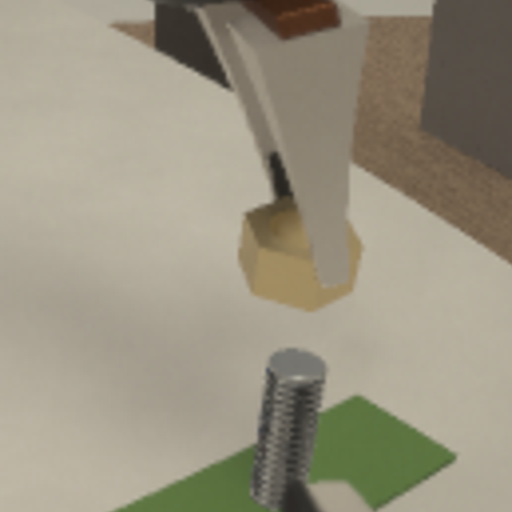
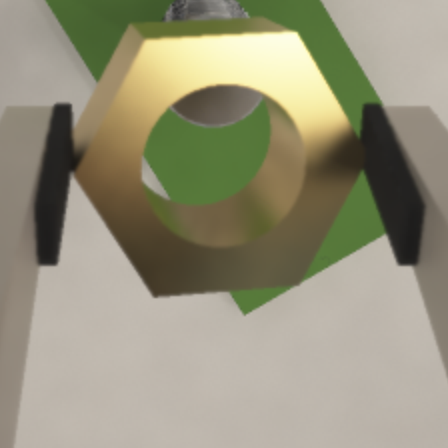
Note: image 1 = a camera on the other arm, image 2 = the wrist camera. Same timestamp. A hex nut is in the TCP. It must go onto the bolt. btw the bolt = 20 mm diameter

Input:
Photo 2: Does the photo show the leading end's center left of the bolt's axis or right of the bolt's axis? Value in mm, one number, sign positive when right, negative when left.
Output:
-2.9
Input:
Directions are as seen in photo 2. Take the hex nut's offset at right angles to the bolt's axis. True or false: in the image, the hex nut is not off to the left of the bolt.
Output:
False
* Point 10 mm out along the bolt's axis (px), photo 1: [301, 335]
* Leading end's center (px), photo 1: [294, 276]
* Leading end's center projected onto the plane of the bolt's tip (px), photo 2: [195, 93]
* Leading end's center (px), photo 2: [199, 133]
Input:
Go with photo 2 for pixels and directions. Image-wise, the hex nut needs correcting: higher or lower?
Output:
Higher
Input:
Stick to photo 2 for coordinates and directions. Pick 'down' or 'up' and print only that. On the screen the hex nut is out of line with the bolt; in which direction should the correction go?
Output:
up
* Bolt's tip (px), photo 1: [297, 363]
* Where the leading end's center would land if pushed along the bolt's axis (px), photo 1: [284, 358]
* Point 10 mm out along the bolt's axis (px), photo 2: [215, 83]
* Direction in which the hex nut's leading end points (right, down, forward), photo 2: [-0.14, -0.11, 0.98]
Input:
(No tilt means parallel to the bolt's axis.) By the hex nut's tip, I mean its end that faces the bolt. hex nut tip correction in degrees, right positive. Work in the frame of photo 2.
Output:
9.3
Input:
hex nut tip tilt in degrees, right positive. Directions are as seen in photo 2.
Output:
-9.3
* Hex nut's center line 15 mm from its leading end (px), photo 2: [221, 161]
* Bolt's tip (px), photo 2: [213, 72]
